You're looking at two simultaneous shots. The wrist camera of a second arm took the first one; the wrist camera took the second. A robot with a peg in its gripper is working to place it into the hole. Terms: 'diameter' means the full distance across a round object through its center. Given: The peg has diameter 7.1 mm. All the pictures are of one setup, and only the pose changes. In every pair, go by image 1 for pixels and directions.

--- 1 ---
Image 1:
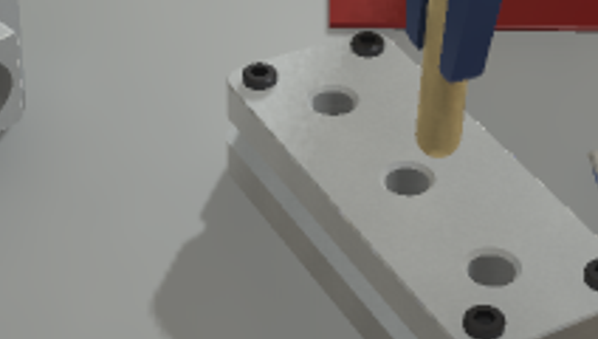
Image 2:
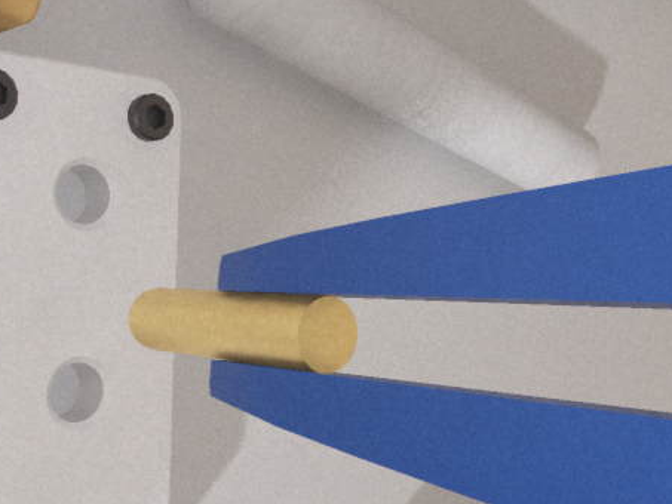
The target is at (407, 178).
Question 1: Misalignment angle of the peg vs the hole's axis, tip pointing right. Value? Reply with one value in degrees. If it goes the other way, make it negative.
-2

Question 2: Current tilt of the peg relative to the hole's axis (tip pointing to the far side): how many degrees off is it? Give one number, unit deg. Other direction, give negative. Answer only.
-2

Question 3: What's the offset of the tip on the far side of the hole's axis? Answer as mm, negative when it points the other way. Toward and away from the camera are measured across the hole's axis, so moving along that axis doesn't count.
-8.9
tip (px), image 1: (436, 153)
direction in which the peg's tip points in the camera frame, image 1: [-0.08, 0.89, 0.44]

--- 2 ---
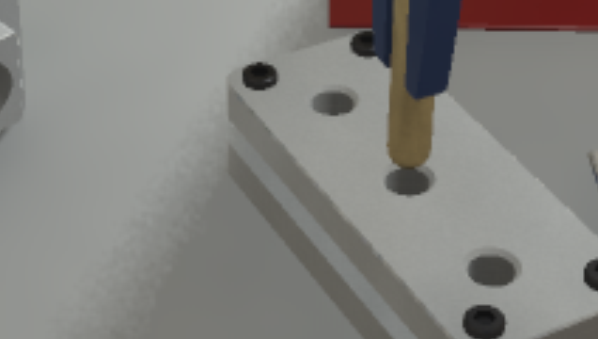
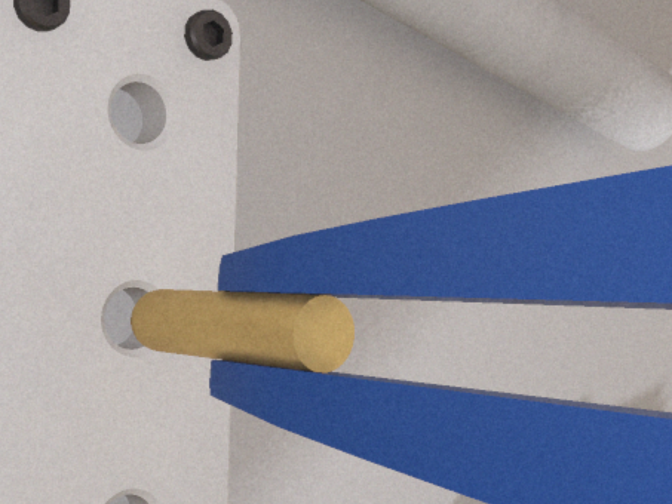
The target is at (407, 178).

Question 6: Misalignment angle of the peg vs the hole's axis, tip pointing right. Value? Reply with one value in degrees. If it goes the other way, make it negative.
0

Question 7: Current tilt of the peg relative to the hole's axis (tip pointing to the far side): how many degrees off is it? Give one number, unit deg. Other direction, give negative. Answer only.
0

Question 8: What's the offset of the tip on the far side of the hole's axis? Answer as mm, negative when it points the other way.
0.0
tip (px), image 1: (408, 164)
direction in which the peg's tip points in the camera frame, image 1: [-0.04, 0.88, 0.47]
